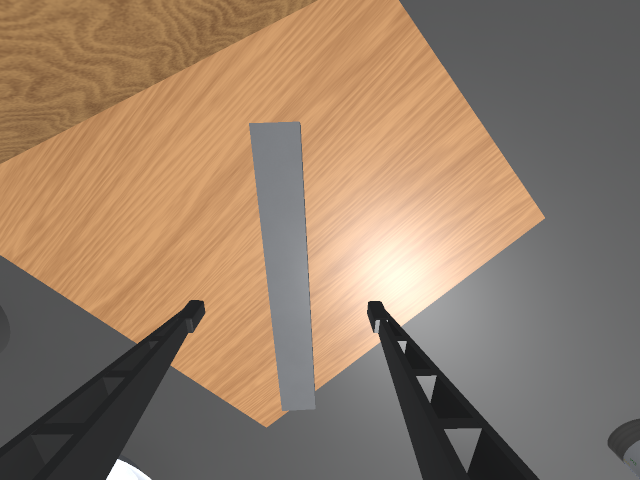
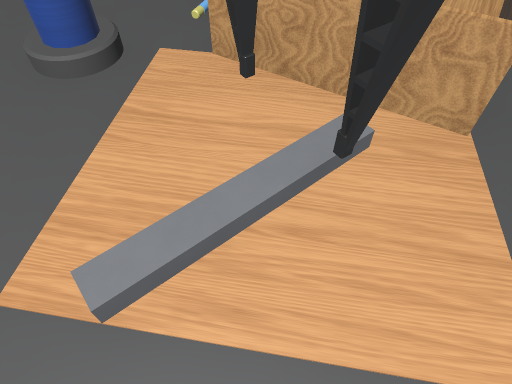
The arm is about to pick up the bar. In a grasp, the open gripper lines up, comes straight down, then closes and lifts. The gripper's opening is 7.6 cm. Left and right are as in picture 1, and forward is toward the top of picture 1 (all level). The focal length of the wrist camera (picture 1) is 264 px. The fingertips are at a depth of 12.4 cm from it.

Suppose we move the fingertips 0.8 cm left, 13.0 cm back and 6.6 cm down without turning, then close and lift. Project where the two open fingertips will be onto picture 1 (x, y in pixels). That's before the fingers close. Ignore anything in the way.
(246, 391) and (334, 391)

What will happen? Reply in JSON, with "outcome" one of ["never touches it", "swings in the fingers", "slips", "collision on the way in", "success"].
{"outcome": "success"}
